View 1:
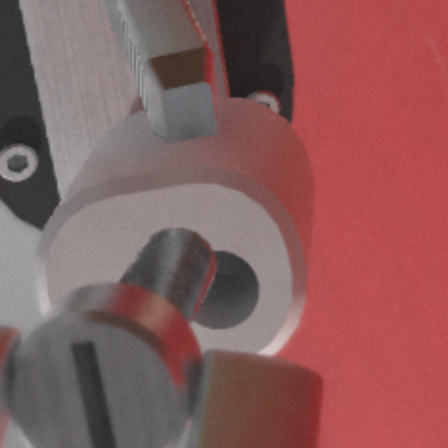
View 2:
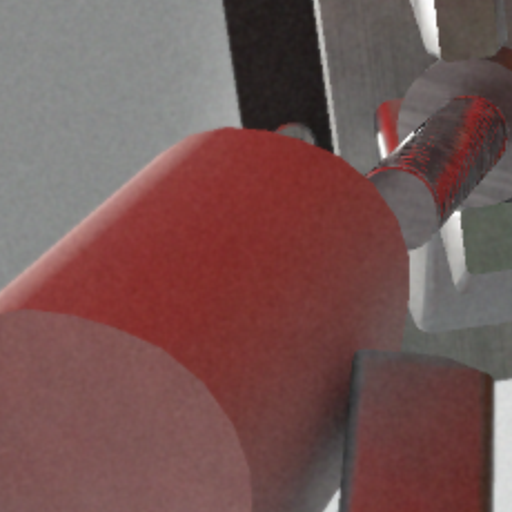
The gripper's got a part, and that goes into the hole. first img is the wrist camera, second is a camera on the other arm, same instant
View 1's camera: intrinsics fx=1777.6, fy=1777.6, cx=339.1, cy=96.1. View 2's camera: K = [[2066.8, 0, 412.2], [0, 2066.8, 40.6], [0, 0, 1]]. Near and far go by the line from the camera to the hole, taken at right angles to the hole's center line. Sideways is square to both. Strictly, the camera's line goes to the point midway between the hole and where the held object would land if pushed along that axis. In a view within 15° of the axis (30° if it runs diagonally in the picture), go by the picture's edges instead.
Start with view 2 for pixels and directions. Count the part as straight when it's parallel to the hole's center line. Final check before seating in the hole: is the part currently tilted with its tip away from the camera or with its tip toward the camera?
It is tilted with its tip 5° toward the camera.
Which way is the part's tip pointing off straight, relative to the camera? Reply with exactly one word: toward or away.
toward
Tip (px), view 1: (178, 263)
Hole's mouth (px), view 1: (218, 290)
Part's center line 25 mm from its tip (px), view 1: (99, 393)
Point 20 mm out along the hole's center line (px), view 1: (195, 380)
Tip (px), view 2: (395, 210)
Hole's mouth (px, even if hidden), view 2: (254, 233)
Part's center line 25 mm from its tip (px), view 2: (485, 118)
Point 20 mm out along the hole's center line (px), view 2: (356, 125)
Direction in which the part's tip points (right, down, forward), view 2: [-0.26, 0.20, -0.94]
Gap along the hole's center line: 10.6 mm
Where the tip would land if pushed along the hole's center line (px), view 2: (344, 274)
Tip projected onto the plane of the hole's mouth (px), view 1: (192, 223)
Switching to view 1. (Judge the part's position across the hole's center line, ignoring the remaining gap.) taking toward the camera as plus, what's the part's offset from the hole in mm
+4.8 mm
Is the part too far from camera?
No
